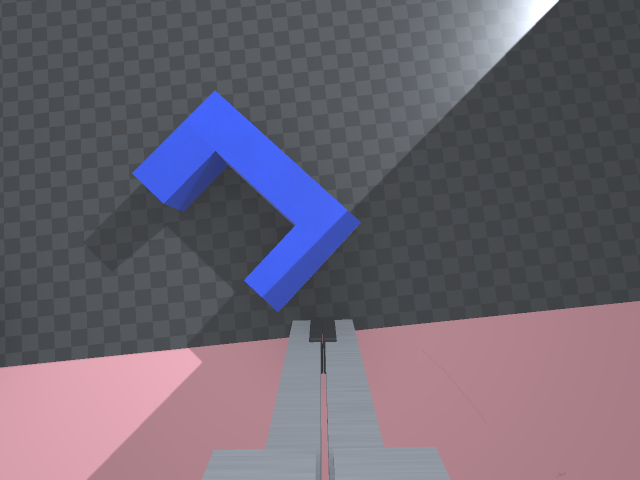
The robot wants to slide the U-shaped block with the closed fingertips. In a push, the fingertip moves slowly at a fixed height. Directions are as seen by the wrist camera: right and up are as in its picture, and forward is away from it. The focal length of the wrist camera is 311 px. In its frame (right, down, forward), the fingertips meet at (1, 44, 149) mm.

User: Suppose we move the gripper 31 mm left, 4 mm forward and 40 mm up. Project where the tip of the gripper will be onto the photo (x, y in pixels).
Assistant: (259, 247)

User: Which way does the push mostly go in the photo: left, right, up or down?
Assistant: up

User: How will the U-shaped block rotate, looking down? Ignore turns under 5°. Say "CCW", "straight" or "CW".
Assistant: CW
